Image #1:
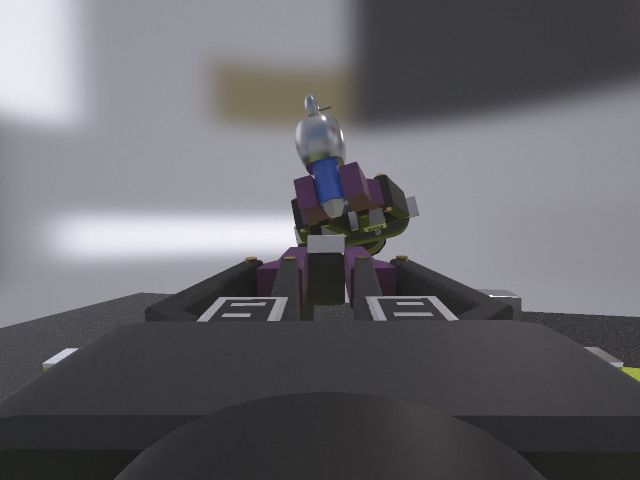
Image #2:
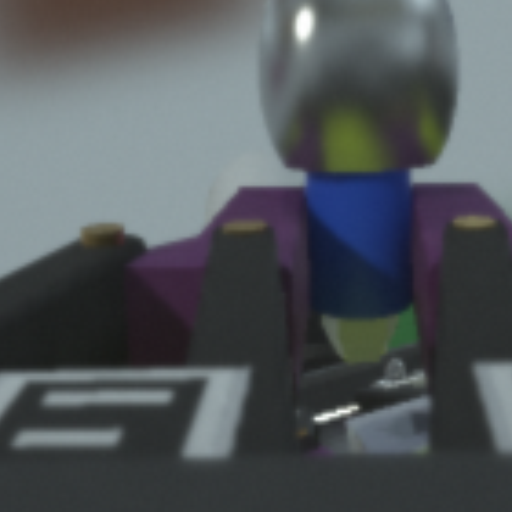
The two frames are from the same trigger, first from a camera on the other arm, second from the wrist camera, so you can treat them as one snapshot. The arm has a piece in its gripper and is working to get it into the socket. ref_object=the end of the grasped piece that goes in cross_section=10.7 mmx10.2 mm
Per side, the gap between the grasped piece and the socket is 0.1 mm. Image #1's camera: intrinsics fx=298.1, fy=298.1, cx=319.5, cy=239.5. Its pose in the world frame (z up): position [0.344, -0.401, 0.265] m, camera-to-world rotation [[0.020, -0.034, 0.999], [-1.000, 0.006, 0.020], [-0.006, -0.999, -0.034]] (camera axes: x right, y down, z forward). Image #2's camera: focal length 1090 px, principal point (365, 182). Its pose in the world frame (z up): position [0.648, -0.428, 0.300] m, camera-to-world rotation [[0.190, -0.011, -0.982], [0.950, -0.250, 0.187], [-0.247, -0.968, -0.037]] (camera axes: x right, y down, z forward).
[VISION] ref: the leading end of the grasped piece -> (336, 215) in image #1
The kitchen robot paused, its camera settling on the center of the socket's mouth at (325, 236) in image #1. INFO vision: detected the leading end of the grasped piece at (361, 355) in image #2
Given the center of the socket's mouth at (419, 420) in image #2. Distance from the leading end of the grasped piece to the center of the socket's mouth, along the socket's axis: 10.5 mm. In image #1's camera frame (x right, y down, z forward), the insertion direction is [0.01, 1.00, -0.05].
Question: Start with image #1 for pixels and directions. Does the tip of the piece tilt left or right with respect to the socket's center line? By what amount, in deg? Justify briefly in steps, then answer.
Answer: Tip at (336, 215)
50 mm back along its center line: (317, 129)
If it were straight, that would be at (334, 121)
The difference has a component of 17.7 px left
At about 1.86 px/mm, that's 17.7 / 1.86 = 9.5 mm
Its rear end leans asin(9.5 / 50) = 11° that way, so its tip points right
=> 11° right

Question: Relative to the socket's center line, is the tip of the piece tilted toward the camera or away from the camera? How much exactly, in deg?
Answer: 7° toward

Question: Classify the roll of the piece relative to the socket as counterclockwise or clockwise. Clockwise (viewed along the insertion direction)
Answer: clockwise

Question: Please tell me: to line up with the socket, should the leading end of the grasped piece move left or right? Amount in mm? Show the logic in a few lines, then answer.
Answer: Tip at (336, 215), socket at (325, 236)
Gap along the axis ≈ 10.5 mm
Pushed straight in, it lands at (336, 235)
Its miss has a component of 10.4 px right
Scale that way ≈ 1.91 px/mm
Offset = 10.4 / 1.91 = 5.4 mm
=> 5.4 mm left
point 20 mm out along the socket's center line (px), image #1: (325, 198)
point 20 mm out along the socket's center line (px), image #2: (387, 282)
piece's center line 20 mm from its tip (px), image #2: (359, 214)
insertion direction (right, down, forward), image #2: [0.23, 0.97, 0.12]
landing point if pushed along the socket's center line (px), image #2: (378, 426)

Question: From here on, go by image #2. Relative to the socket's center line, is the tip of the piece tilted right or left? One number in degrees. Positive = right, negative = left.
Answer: -12

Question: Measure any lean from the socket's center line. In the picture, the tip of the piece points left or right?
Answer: left
